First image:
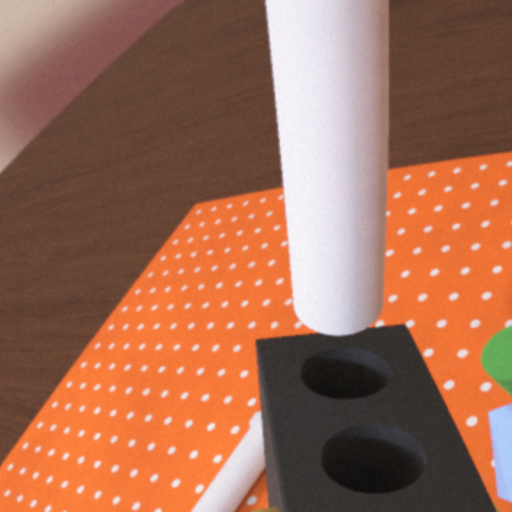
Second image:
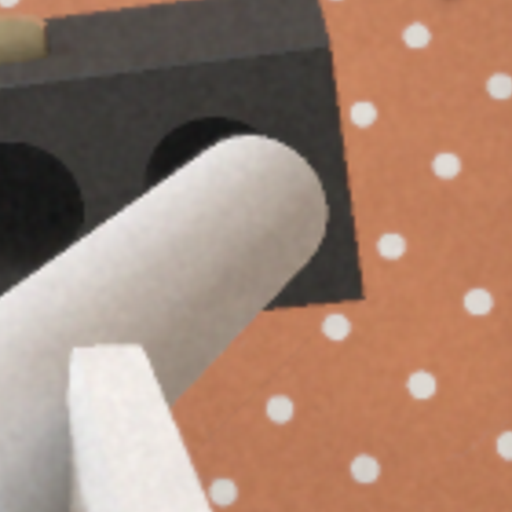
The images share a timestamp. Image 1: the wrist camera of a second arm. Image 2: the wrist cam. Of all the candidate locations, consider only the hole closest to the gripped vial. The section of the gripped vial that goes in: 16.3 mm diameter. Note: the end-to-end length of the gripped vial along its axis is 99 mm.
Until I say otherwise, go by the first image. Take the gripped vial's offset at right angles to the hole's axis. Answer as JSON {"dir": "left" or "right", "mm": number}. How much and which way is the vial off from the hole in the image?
{"dir": "left", "mm": 1}

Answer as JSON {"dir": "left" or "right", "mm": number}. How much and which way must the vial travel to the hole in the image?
{"dir": "right", "mm": 1}

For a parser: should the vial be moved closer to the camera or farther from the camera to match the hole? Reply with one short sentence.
It should be moved closer to the camera.

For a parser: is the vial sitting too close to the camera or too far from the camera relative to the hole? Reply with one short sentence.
It is too far from the camera.

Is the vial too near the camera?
No

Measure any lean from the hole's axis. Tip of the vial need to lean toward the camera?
Yes

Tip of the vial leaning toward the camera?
No
